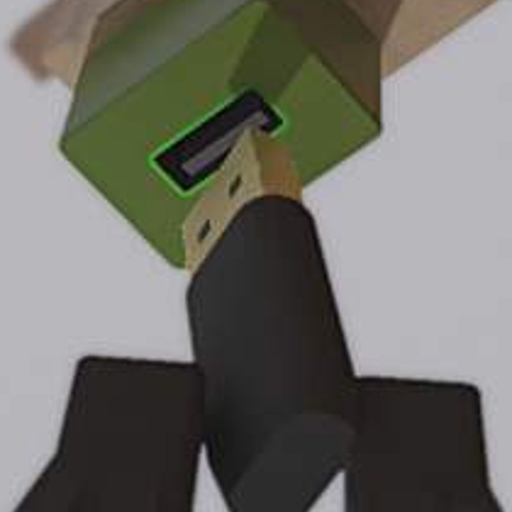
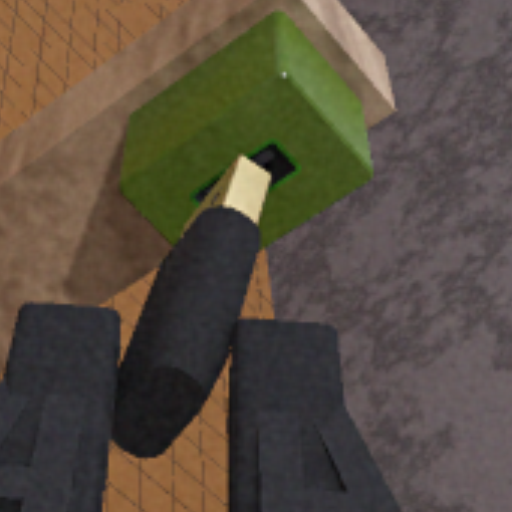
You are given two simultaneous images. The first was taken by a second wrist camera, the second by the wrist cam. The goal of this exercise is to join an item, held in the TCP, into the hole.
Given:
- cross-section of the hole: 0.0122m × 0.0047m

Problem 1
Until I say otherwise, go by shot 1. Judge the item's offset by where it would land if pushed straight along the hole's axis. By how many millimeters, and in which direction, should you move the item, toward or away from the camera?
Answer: 0.9 mm toward the camera
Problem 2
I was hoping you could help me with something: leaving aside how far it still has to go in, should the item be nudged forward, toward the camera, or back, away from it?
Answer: forward
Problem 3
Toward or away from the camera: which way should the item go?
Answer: Toward the camera
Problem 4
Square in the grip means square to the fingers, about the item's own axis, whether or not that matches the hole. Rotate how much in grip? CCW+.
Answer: +29°
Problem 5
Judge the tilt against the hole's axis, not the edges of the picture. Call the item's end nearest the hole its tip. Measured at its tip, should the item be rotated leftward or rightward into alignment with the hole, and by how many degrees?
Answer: Rightward, 9°
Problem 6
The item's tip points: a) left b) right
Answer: a
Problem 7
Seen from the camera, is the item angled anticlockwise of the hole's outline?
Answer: Yes
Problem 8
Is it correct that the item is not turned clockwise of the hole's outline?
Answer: Yes
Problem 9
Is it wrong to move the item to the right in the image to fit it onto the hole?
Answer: Yes
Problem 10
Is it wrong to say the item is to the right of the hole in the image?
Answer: No
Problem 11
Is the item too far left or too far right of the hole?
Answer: right
